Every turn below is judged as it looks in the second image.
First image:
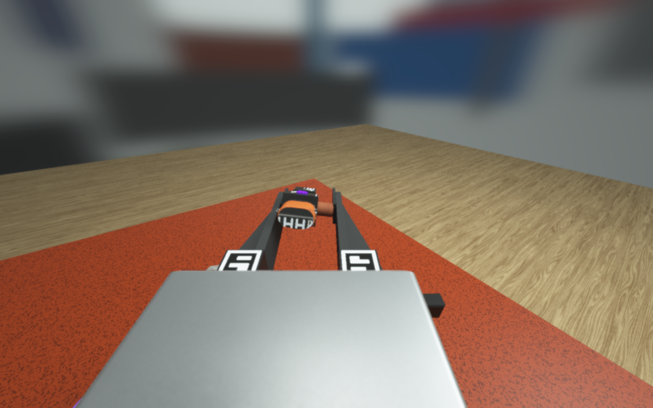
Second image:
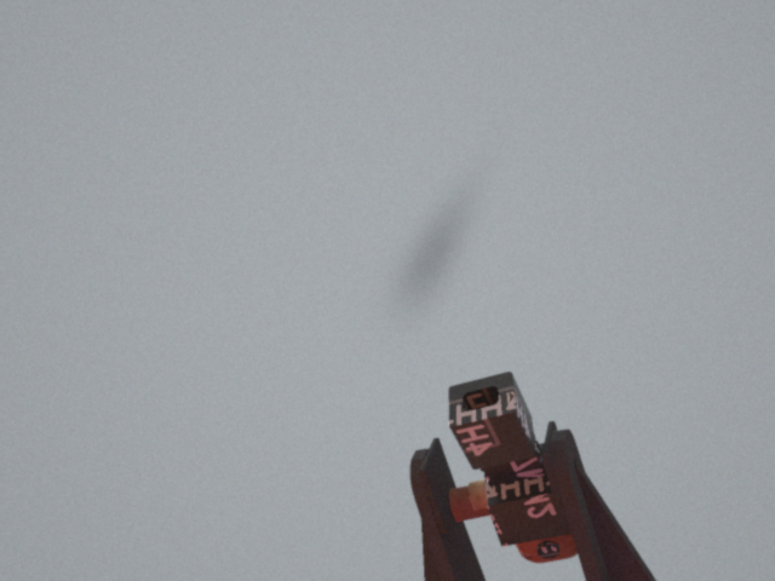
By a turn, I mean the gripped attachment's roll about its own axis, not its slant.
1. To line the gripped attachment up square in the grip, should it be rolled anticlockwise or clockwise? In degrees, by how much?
7° clockwise
